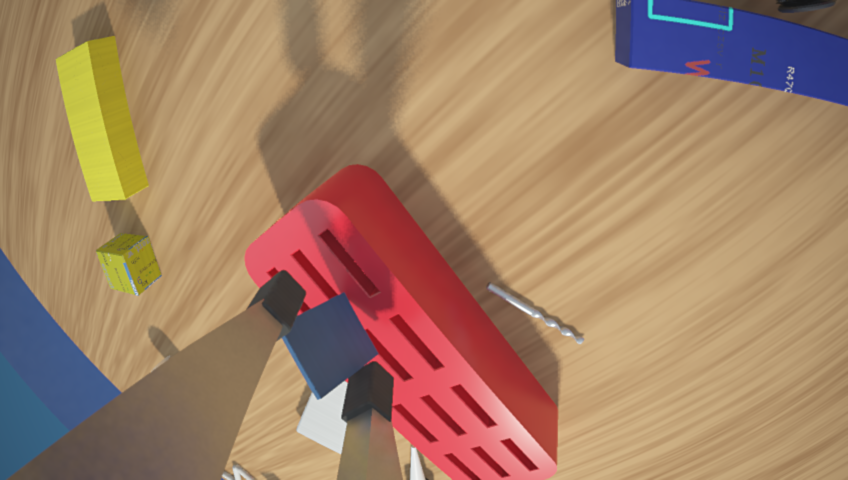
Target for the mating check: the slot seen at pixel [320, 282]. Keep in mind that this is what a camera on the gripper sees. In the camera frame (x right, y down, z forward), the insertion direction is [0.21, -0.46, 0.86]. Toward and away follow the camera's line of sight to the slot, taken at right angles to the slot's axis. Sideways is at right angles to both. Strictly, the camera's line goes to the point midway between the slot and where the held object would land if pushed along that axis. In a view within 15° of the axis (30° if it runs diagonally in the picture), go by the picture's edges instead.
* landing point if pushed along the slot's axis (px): x=363, y=316
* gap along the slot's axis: 4.1 mm

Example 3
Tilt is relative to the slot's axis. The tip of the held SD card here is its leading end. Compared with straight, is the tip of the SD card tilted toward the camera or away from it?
The tip is tilted 6° away from the camera.

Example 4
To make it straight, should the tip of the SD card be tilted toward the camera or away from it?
The tip should be tilted 6° toward the camera.
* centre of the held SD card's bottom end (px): x=359, y=324
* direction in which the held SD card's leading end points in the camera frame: [0.41, -0.19, 0.89]

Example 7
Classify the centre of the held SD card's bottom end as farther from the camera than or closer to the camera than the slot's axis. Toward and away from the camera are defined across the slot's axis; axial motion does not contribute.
farther

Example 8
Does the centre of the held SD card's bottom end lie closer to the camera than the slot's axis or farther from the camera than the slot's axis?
farther

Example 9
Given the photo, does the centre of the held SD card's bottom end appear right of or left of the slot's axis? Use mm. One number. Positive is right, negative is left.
19.0

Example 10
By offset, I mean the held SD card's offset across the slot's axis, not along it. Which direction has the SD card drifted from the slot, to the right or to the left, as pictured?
It has drifted to the right.
